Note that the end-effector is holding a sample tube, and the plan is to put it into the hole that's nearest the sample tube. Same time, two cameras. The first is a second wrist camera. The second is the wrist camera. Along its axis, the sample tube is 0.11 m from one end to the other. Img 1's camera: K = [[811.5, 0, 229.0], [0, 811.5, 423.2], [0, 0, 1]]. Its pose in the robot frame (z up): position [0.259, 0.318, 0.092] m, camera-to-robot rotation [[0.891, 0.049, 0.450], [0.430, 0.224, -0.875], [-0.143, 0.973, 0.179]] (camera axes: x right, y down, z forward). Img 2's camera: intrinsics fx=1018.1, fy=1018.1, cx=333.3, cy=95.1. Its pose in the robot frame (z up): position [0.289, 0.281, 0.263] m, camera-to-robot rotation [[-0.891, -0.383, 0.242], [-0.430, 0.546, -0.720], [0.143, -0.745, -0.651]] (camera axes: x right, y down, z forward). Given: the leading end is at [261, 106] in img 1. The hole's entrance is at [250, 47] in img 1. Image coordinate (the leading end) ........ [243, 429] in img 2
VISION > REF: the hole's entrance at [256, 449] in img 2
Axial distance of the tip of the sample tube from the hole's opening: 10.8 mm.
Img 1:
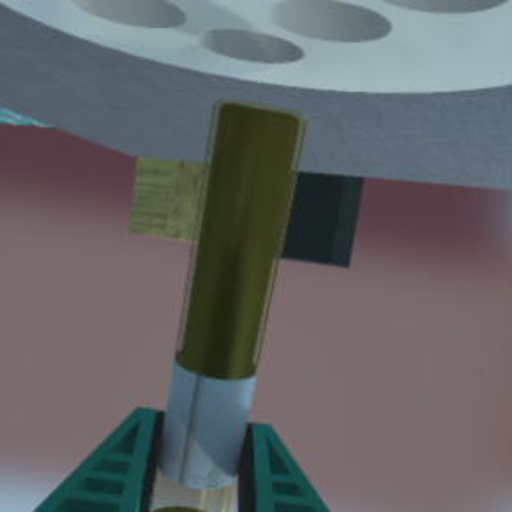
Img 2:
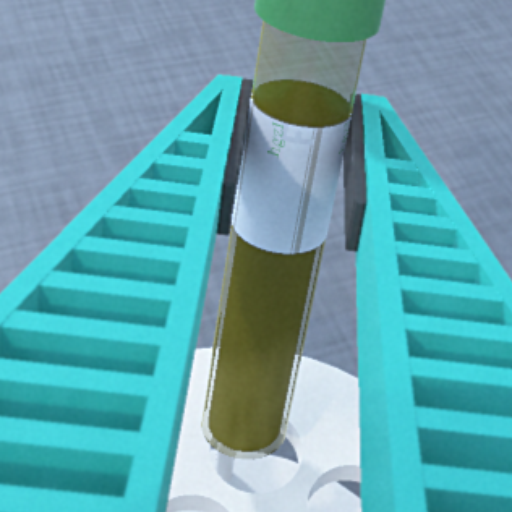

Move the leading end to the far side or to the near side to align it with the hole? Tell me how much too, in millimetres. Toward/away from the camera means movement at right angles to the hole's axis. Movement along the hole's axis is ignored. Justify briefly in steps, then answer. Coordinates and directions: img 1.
Img 1: leading end at [261, 106], hole at [250, 47]
Img 2: leading end at [243, 429], hole at [256, 449]
Let g be the gap along the axis, d the offset away from img 1's camera, and s the offset to the right in img 1
s ≈ 3.8 mm
In img 1 it looks 10.0 mm out along the axis: 0.97 g + 0.25 d = 10.0
In img 2 it looks 3.5 mm out along the axis: 0.5 g + 0.86 d - 0.09 s = 3.5
Solving: g = 10.8 mm, d = -1.8 mm
Answer: 1.8 mm to the far side
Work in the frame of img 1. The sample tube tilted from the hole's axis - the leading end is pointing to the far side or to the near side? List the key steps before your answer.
If it were straight, the sample tube would be seen about 79° from end-on
It's seen about 93° from end-on
Its back end leans 93 - 79 = 14° to the far side, so its leading end points to the near side
Answer: near side
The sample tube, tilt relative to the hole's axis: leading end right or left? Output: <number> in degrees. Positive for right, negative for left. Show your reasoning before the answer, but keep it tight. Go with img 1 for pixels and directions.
Leading end at [261, 106]
50 mm back along its center line: [219, 344]
If it were straight, that would be at [225, 358]
The difference has a component of 7.5 px left
At about 4.67 px/mm, that's 7.5 / 4.67 = 1.6 mm
Its back end leans asin(1.6 / 50) = 2° that way, so its leading end points right
Answer: 2
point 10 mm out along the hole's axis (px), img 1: [242, 100]
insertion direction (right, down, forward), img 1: [0.14, -0.97, -0.18]
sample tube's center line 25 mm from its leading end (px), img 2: [259, 341]
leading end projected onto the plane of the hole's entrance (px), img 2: [239, 454]
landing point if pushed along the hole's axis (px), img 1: [270, 47]
